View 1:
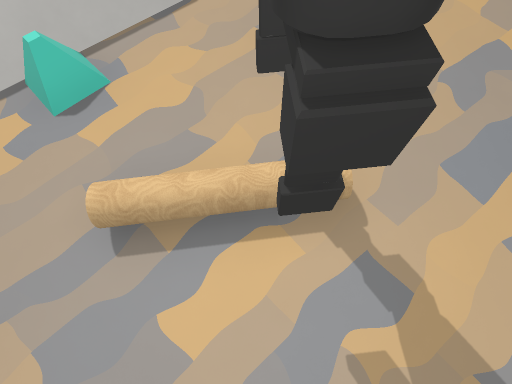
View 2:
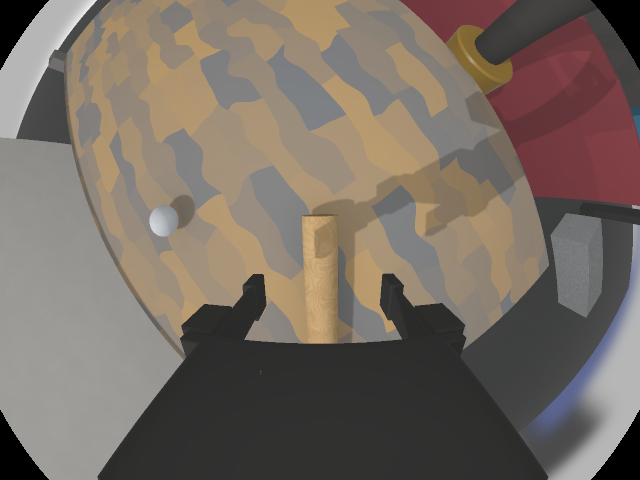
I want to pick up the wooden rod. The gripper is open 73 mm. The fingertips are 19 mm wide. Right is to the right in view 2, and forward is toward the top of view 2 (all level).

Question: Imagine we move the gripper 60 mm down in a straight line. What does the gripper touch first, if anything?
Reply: Nothing
